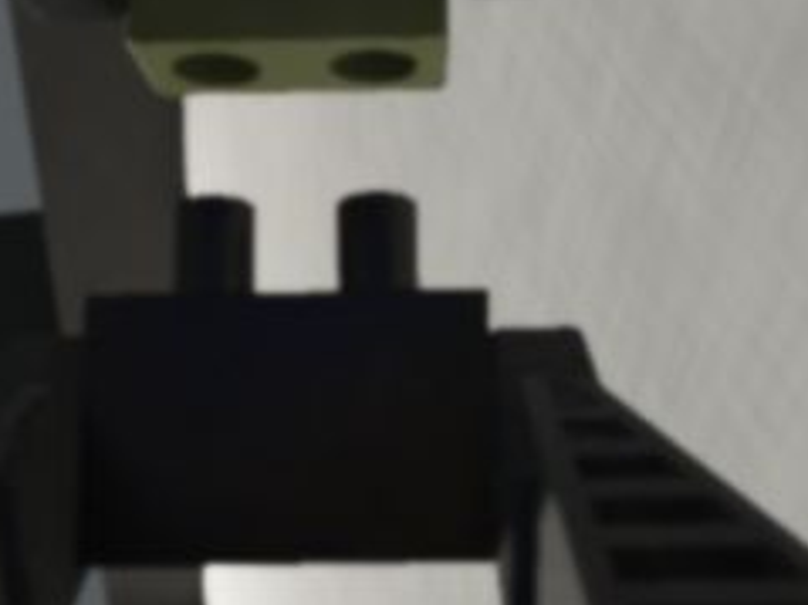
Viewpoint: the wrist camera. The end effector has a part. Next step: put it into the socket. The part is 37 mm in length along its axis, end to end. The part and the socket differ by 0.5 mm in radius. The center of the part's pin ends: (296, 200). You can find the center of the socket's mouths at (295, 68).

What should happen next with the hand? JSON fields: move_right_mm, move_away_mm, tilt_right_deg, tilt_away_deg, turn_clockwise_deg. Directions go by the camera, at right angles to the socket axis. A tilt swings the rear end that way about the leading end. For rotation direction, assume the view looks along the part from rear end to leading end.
{"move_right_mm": -0.1, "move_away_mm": 0.0, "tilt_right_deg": 0, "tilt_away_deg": 0, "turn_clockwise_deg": 0}
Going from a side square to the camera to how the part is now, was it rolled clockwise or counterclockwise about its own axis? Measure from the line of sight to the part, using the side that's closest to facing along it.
counterclockwise
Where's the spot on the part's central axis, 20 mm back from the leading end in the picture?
(296, 393)
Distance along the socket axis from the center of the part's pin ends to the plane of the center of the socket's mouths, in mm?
14.5 mm
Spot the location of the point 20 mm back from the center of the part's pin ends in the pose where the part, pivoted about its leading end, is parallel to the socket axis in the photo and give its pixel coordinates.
(295, 393)
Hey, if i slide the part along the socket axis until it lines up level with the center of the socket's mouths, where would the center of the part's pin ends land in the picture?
(296, 68)
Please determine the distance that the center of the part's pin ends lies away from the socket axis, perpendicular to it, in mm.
0.1 mm
